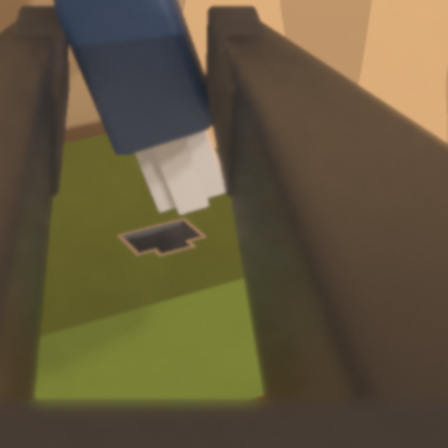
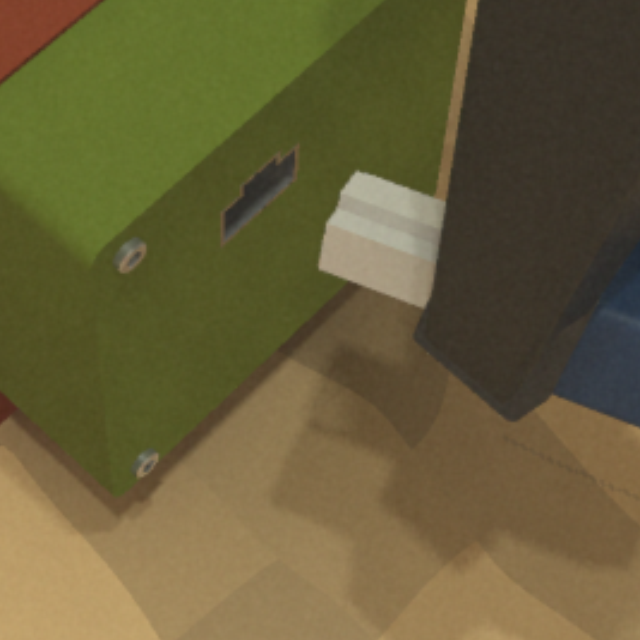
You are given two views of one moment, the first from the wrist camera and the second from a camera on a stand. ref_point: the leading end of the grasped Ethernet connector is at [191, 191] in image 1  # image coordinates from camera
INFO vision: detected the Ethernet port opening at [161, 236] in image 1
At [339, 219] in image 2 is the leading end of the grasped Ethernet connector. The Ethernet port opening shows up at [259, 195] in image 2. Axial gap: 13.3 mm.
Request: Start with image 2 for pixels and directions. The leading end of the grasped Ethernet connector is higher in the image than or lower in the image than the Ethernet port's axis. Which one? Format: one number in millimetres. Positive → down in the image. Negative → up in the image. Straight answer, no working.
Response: -3.9
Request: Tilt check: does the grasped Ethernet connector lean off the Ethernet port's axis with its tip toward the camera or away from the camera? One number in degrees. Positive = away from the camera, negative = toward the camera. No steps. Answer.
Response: -5
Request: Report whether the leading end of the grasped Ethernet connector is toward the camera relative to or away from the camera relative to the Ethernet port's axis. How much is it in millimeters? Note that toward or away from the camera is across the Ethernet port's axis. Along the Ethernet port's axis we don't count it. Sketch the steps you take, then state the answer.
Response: Image 2: tip at [339, 219], Ethernet port at [259, 195]
Image 1: tip at [191, 191], Ethernet port at [161, 236]
Let g be the gap along the axis, d the offset away from image 2's camera, and s the offset downward in image 2
s ≈ -3.9 mm
In image 2 it looks 8.9 mm out along the axis: 0.94 g + 0.34 d = 8.9
In image 1 it looks 5.4 mm across the axis (right is positive): -0.74 d + 0.67 s = 5.4
Solving: g = 13.4 mm, d = -10.8 mm
Final answer: 10.8 mm toward
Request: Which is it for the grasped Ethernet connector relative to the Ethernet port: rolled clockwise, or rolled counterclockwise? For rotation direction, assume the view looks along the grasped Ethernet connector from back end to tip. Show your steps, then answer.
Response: Across its tip, its midline runs from [333, 249] to [345, 189]
Matched to the Ethernet port, that would run from [340, 238] to [339, 199]
So it's rolled about 24° clockwise
Final answer: clockwise
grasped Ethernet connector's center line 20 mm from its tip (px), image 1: [153, 94]
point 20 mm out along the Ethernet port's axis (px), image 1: [156, 132]
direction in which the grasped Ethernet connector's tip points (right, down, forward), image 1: [0.33, 0.83, 0.45]
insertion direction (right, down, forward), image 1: [0.06, 0.95, 0.30]
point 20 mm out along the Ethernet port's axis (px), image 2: [381, 297]
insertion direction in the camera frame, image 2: [-0.73, -0.59, 0.35]
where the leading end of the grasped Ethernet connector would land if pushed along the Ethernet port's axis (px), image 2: [256, 150]
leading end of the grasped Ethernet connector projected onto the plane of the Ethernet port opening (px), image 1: [194, 262]
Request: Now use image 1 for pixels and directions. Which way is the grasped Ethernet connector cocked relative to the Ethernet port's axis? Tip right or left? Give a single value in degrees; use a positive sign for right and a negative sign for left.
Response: 16
